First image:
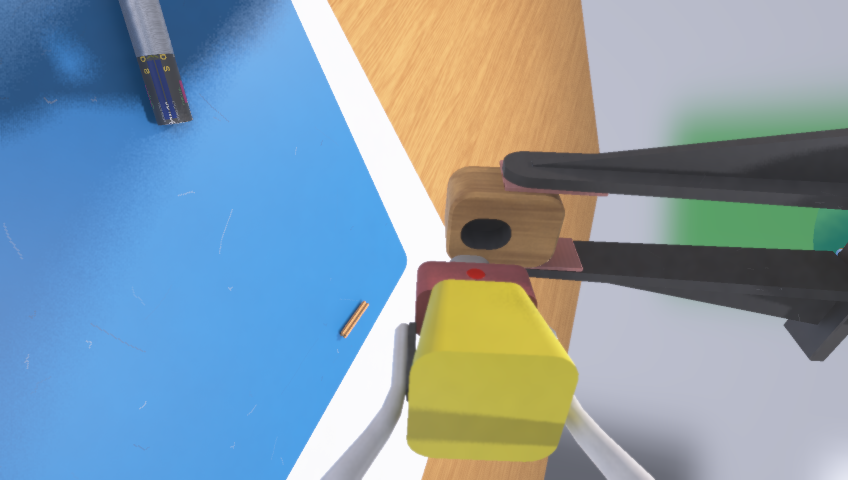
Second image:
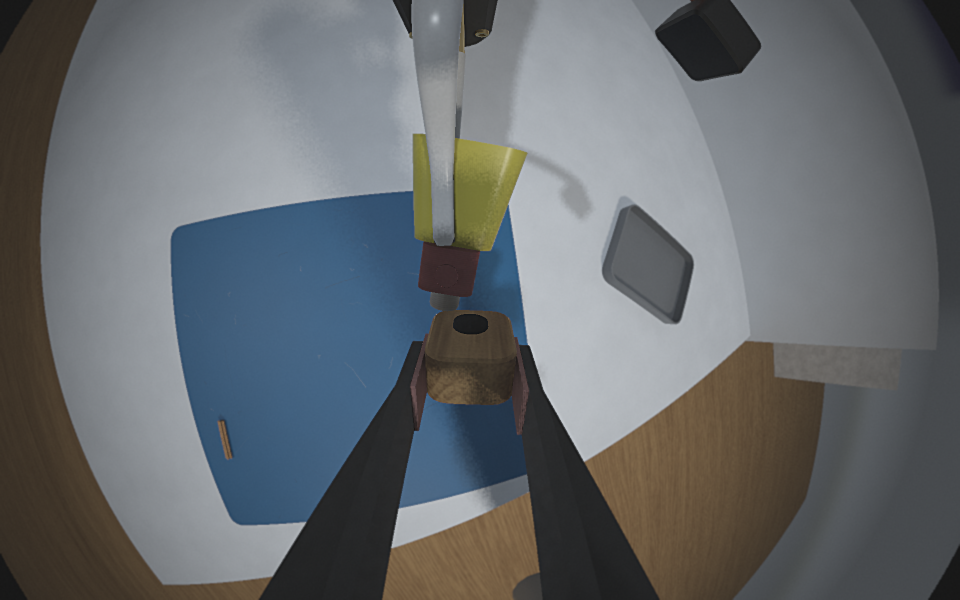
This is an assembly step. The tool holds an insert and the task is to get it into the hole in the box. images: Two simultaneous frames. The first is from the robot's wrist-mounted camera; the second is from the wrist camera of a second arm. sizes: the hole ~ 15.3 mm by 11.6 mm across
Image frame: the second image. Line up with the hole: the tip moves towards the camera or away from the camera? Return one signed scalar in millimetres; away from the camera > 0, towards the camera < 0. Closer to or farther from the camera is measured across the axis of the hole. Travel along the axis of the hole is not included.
-5
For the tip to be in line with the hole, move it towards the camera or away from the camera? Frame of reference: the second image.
Towards
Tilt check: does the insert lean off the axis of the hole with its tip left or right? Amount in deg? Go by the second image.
7.9 degrees left
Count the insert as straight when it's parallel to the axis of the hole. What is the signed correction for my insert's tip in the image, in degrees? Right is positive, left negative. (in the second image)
7.9°
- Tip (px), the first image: (468, 268)
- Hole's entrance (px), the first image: (486, 234)
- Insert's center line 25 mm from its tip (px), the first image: (475, 322)
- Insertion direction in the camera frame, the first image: [0.01, -0.62, 0.79]
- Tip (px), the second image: (444, 303)
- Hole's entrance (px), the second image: (470, 323)
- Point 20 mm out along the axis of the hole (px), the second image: (472, 265)
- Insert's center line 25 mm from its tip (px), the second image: (455, 231)
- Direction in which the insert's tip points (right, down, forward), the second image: [-0.18, 0.90, 0.39]
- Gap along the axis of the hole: 5 mm
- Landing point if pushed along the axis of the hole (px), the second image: (444, 316)
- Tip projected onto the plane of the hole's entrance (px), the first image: (467, 257)
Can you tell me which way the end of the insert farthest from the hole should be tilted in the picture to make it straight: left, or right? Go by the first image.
Left
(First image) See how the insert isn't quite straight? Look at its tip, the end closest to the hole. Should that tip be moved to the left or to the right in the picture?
Right
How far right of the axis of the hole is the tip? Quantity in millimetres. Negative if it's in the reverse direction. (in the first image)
-6
